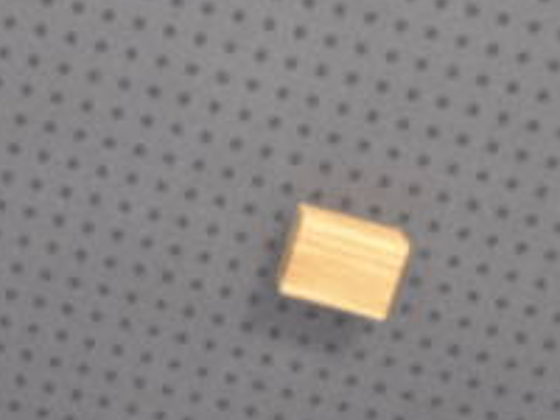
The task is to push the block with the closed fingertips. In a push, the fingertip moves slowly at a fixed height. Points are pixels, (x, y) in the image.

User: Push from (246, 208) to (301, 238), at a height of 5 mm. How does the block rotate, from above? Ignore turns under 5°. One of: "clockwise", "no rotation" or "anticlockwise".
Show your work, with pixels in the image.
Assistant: In the image, it goes mostly right.
The center of mass is at (340, 261). Projected to the push's height, it's at (339, 257).
The push's line passes through the center of mass.
Pushing right, through the center of mass, slides it with almost no turn.
Answer: no rotation
